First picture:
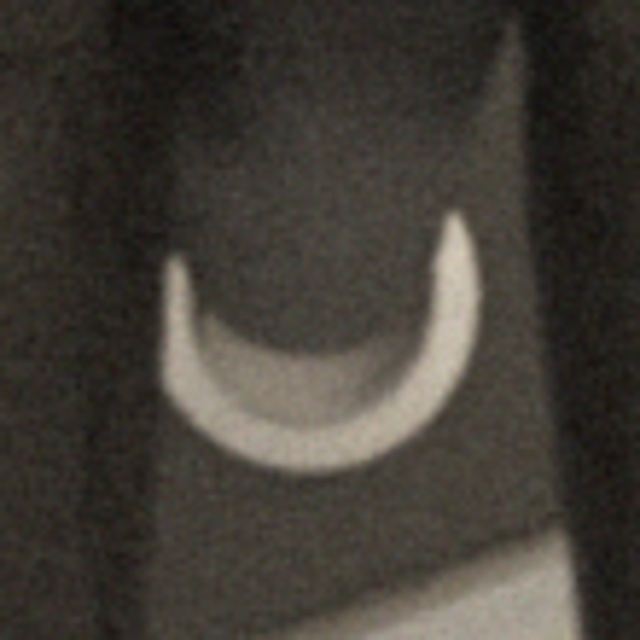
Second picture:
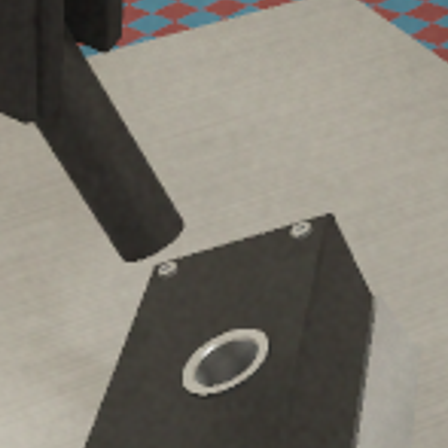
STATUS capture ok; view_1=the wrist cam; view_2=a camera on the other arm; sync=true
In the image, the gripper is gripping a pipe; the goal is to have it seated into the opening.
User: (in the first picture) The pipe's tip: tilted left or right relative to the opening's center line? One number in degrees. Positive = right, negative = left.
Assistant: -2

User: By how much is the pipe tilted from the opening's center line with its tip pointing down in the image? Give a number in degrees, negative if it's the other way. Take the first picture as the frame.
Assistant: +3

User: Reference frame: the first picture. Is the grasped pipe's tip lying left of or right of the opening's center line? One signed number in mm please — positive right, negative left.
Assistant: 0.0
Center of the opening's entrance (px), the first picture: (310, 294)
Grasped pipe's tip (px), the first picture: (308, 216)
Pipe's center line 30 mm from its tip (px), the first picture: (329, 47)
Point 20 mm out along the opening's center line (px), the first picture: (309, 241)
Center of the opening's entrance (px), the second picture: (224, 360)
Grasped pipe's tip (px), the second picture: (152, 239)
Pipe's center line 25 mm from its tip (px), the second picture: (72, 110)
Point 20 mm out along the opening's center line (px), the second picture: (173, 273)
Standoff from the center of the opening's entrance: 27.2 mm
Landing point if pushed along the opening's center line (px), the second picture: (224, 360)
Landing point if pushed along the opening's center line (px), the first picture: (310, 291)

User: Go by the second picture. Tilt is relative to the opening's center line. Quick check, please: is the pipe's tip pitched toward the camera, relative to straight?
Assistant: Yes
